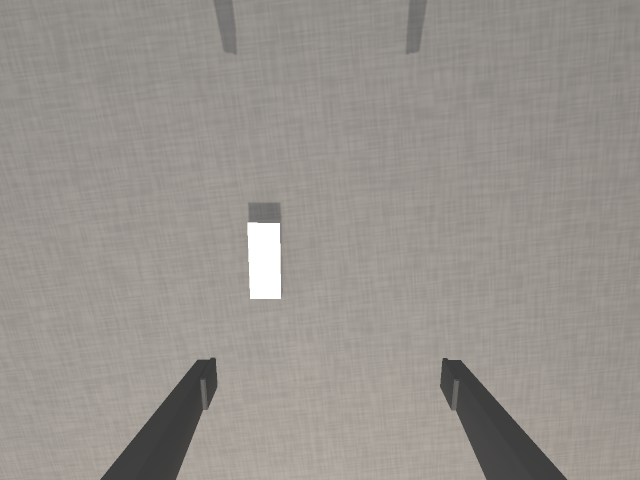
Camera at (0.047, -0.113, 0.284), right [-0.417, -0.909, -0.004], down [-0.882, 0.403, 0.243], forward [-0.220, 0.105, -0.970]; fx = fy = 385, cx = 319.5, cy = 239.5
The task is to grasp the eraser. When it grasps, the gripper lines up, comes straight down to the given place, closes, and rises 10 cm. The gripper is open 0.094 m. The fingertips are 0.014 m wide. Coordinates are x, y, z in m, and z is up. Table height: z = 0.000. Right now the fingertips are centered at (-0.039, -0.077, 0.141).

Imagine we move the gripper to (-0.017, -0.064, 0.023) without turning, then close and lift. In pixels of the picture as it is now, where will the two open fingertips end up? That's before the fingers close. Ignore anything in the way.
(229, 257) and (362, 257)

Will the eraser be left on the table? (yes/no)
yes
